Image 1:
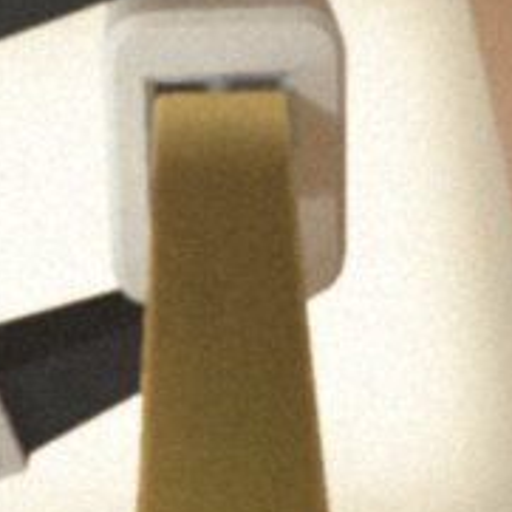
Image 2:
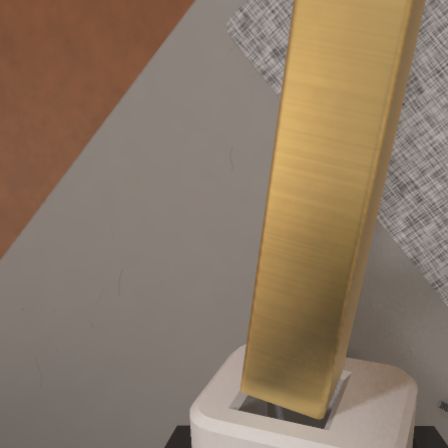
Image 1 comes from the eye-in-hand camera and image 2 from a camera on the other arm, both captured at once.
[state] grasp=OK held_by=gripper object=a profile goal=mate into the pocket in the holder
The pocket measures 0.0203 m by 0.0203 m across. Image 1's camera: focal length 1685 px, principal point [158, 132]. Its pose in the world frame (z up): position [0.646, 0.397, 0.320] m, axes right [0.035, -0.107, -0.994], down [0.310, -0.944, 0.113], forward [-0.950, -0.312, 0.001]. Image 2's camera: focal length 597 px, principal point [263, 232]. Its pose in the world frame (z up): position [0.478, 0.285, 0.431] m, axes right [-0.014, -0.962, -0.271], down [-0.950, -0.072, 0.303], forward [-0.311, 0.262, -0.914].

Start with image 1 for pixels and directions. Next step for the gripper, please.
Swing the profile's back end 2.5 degrees right and 8.9 degrees closer to the camera, pivoting on its tip. Then slide it straight in.
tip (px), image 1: [221, 151]
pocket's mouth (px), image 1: [221, 145]
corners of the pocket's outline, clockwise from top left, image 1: [153, 85], [286, 81], [287, 204], [158, 208]
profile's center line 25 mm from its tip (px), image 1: [224, 235]
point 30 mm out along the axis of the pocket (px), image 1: [229, 217]
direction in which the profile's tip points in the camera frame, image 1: [0.02, -0.47, 0.88]
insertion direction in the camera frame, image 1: [0.00, -0.32, 0.95]
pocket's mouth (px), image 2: [292, 389]
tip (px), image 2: [292, 380]
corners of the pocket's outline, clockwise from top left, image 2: [267, 359], [344, 374], [323, 424], [237, 405]
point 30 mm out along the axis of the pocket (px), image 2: [293, 273]
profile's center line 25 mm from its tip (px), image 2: [309, 288]
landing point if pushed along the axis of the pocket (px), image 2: [292, 389]
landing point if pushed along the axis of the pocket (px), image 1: [220, 145]
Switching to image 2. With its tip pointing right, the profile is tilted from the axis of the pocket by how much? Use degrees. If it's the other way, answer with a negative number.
-8.2
